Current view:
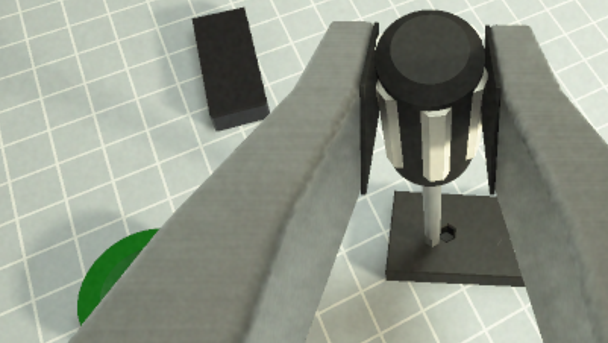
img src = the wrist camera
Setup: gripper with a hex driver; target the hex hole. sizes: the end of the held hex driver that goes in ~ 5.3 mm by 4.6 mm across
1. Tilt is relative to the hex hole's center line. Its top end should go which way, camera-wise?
Away from the camera.
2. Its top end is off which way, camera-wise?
Toward the camera.
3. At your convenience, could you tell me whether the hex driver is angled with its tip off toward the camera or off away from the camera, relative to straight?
Away
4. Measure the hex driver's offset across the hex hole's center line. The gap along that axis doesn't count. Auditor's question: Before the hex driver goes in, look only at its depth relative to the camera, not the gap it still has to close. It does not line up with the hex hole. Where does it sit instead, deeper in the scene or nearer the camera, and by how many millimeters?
Nearer the camera, 3.4 mm
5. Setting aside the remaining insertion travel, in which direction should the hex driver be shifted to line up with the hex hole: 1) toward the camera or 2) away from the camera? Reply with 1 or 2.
2
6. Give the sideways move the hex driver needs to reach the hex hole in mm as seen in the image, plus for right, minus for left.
+4.7 mm
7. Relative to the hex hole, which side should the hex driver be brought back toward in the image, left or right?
Right
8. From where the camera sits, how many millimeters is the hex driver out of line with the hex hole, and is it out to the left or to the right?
4.7 mm, to the left
